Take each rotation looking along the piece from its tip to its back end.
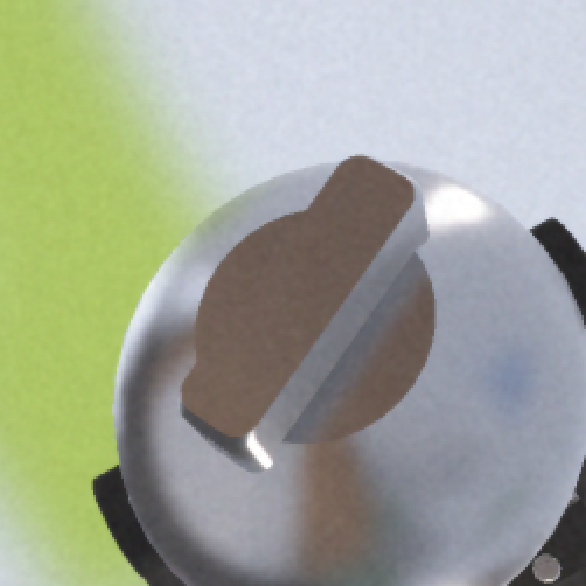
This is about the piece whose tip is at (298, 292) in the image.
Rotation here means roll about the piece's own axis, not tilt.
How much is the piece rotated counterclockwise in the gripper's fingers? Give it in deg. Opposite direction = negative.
27
